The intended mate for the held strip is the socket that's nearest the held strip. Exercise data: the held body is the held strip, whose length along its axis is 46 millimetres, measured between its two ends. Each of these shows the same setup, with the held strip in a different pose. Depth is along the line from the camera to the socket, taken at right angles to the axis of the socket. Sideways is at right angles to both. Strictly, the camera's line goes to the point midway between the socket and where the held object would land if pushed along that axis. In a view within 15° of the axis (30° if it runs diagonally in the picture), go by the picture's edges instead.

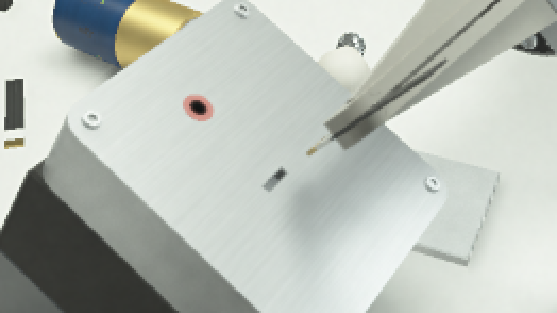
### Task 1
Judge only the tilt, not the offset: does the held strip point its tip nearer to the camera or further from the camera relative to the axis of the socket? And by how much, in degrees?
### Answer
7.5° further
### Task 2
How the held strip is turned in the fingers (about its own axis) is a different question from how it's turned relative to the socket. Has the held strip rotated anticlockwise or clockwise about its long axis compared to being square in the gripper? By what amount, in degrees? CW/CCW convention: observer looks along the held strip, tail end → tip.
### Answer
0.0°
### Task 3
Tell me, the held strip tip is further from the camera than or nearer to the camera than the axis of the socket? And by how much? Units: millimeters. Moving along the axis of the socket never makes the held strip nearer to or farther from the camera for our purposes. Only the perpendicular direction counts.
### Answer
7.3 mm further
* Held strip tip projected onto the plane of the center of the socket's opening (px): [297, 168]
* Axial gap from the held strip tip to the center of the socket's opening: 9.9 mm

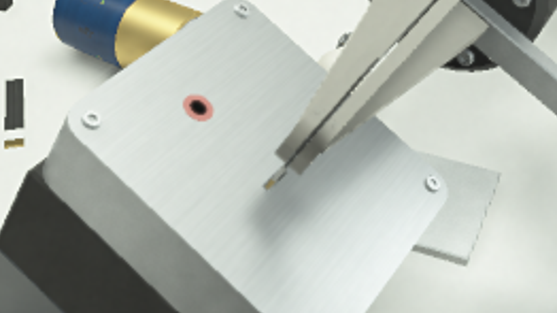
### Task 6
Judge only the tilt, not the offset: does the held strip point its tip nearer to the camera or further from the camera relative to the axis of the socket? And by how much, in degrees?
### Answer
2.3° further
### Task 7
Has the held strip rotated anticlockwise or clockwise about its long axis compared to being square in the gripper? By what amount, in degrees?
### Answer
0.0°
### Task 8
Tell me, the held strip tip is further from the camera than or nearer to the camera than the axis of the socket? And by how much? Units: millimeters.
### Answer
3.0 mm nearer
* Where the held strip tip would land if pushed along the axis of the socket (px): [268, 186]
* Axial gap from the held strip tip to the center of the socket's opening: 3.3 mm

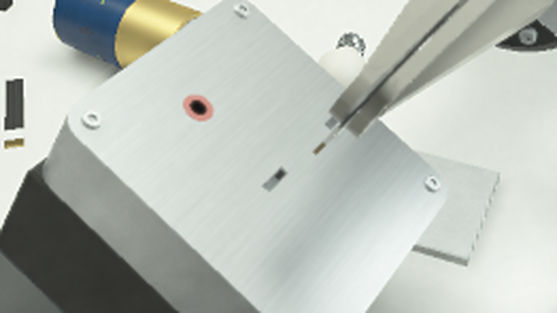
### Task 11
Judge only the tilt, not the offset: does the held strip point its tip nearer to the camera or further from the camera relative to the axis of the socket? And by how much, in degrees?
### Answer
2.6° nearer
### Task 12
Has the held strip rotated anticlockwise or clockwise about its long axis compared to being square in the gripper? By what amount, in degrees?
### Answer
0.1° anticlockwise
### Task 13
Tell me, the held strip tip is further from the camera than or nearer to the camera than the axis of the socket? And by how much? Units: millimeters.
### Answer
3.9 mm nearer
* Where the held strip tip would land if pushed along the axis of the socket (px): [277, 197]
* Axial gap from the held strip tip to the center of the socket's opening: 22.8 mm

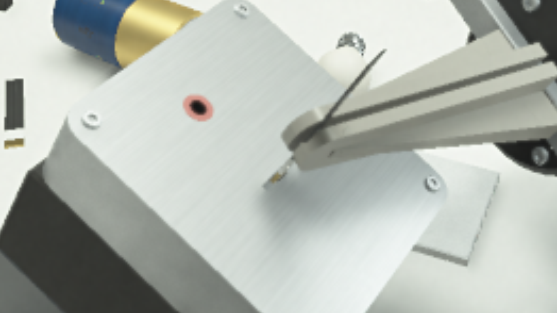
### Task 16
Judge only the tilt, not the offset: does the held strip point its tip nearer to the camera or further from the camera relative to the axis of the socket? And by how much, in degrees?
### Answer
0.0°
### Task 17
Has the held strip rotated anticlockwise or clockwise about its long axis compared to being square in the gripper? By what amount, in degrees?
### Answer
22.9° anticlockwise
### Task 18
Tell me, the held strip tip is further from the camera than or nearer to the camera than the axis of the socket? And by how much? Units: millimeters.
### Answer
0.4 mm further
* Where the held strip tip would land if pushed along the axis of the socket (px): [276, 178]
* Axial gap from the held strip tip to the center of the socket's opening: 2.0 mm

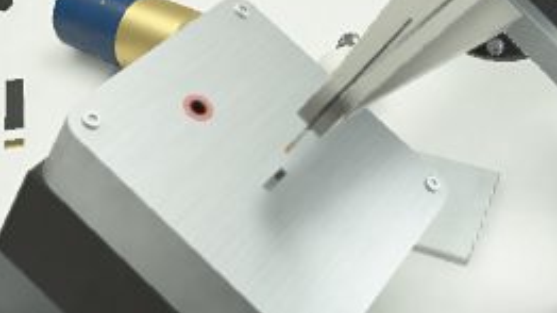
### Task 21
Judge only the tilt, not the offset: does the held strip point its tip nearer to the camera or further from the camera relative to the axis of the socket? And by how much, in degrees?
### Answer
0.4° further
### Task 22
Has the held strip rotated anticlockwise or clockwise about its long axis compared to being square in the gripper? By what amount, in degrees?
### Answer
4.9° anticlockwise
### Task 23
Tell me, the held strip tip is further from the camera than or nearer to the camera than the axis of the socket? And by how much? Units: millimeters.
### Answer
2.3 mm further
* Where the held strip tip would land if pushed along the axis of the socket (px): [272, 168]
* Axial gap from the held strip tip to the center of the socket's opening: 10.8 mm
